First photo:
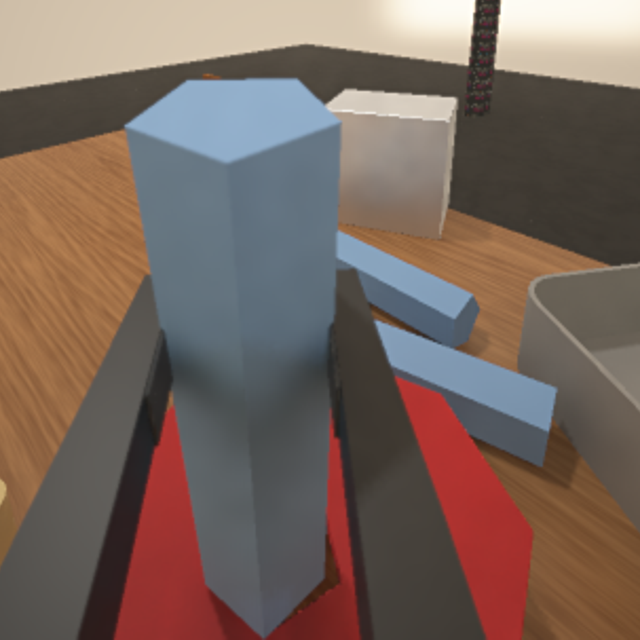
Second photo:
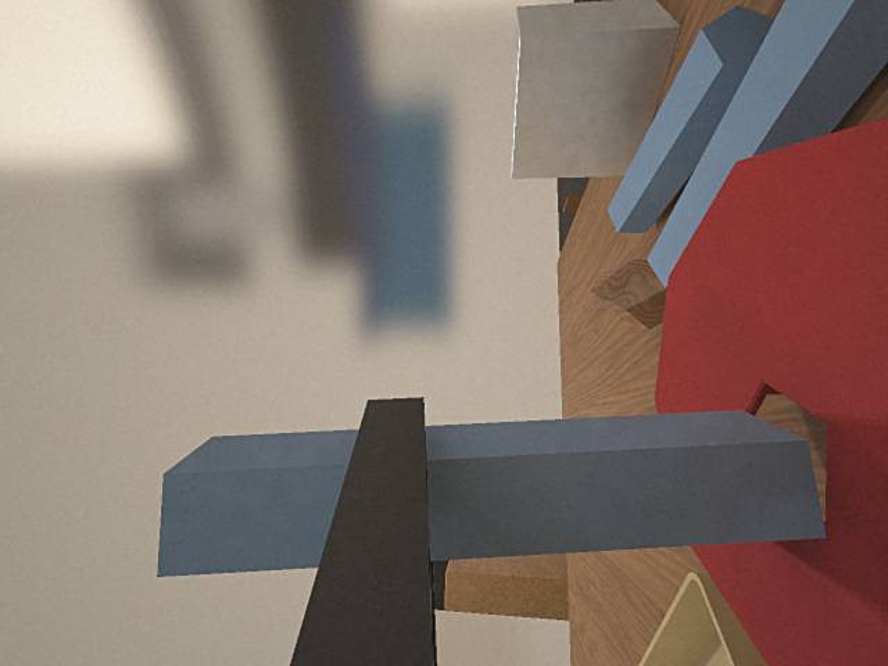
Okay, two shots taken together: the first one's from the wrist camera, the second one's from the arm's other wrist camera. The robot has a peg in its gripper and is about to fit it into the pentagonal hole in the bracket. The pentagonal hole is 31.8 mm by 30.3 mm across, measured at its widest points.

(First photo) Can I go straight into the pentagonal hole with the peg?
No. Tilt the peg's rear end 8° to the far side, pivoting on its tip. Roll it 9° clockwise, as seen from its rear end. Shift the peg 5 mm right and 3 mm to the far side. Then guide it straight in.
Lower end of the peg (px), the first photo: (265, 558)
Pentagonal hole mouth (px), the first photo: (282, 551)
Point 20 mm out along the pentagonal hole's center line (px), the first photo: (280, 498)
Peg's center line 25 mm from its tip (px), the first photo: (262, 504)
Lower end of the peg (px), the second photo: (766, 477)
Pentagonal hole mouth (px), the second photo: (776, 454)
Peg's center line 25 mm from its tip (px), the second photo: (660, 482)
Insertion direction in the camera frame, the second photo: [0.99, 0.01, -0.10]
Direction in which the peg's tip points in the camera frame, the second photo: [1.00, -0.04, 0.03]
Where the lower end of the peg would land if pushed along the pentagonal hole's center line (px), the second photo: (777, 477)
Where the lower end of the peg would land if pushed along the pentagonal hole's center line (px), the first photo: (265, 564)
